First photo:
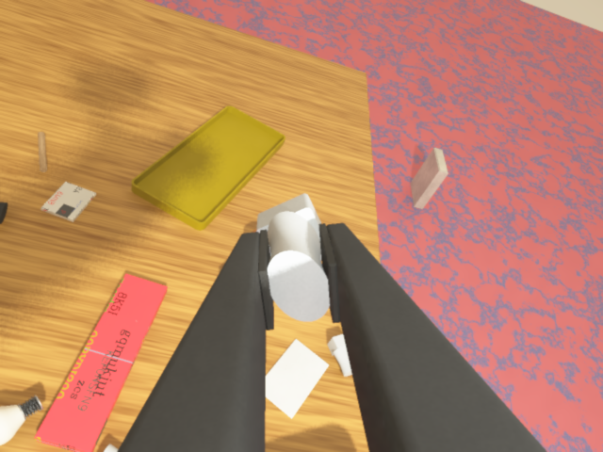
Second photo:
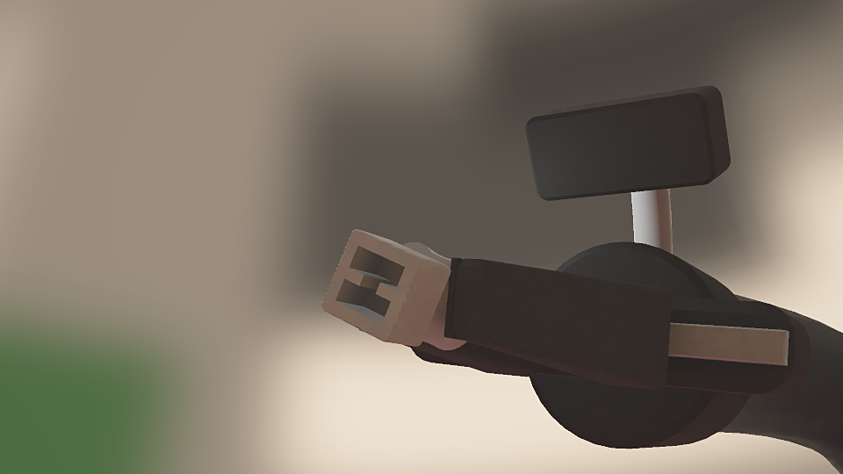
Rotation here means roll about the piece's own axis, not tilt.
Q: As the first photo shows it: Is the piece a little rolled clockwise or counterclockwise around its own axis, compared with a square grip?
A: counterclockwise
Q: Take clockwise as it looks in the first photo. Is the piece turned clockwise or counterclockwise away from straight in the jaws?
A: counterclockwise
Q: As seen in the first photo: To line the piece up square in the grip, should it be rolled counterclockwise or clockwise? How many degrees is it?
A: 19 degrees clockwise
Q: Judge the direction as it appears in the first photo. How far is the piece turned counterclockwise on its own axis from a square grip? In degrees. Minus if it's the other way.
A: 19
